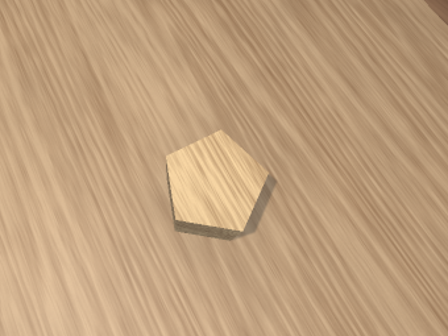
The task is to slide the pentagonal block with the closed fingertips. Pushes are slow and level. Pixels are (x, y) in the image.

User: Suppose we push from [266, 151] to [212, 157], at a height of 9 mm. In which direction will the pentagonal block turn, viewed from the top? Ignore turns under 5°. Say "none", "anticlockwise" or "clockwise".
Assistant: anticlockwise

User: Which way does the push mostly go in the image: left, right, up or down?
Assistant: left
